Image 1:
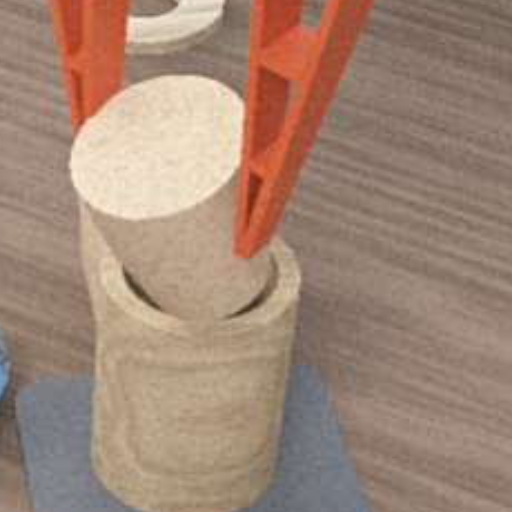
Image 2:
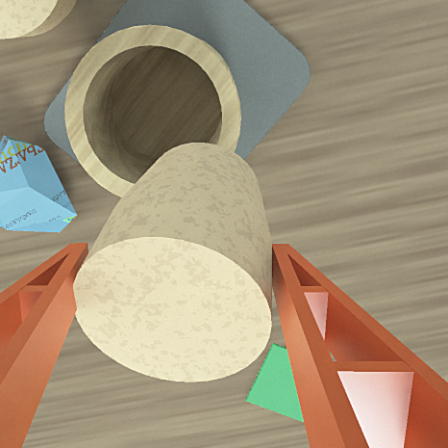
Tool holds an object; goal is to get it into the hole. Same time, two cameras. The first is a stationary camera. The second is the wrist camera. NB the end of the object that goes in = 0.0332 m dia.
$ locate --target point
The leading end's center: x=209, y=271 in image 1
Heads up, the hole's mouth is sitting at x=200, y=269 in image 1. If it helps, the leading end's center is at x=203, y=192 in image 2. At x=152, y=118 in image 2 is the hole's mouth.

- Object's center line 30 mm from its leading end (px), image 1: x=171, y=176
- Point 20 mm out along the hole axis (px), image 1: x=207, y=194
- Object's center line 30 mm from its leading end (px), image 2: x=179, y=282
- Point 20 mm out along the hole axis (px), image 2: x=141, y=129
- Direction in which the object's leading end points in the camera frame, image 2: [0.15, -0.61, 0.78]
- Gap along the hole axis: 15.1 mm
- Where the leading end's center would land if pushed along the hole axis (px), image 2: x=205, y=178
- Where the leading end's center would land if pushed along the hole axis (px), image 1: x=204, y=328
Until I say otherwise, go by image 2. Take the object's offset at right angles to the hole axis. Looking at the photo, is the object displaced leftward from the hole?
No
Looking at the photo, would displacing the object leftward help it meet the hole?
Yes
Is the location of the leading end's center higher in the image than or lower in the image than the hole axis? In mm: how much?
Lower, 14.7 mm
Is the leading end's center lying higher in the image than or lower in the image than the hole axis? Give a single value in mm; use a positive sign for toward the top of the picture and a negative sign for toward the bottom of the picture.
-14.7
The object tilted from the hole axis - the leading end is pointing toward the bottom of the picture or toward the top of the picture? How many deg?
Up, 21°
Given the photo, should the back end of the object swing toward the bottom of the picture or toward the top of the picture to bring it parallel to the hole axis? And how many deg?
Up, 21°
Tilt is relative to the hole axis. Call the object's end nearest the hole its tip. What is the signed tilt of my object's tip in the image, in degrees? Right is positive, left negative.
7°
